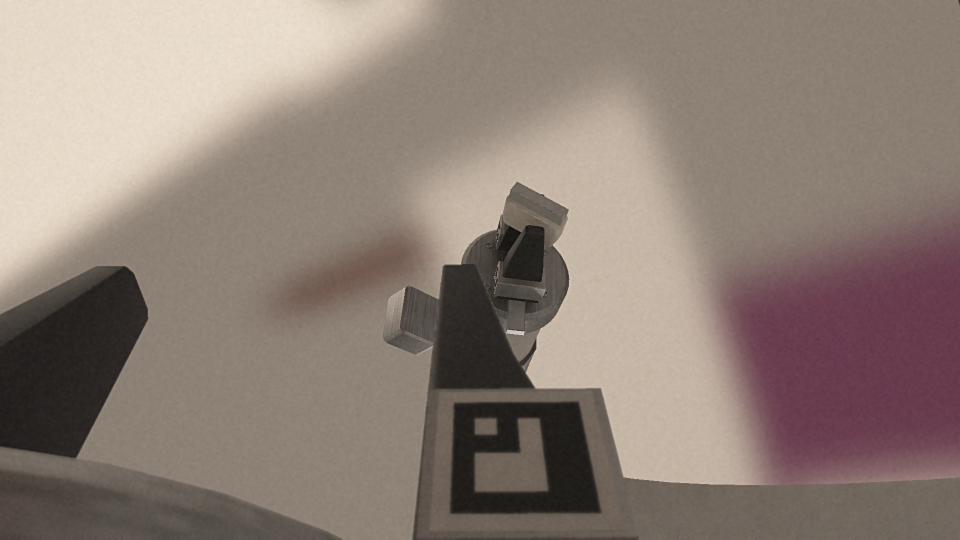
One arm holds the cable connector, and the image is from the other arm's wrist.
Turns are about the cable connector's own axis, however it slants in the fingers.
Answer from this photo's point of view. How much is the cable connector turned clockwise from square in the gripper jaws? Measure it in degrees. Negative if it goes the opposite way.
29
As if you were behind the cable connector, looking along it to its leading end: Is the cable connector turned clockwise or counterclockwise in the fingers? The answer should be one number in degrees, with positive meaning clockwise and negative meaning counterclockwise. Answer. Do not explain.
-29
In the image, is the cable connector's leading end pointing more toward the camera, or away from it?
Toward
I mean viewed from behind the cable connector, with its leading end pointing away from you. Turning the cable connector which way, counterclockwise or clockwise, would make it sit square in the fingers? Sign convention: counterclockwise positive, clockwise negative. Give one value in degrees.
-29
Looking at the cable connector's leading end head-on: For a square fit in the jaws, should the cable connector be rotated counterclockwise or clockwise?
Counterclockwise
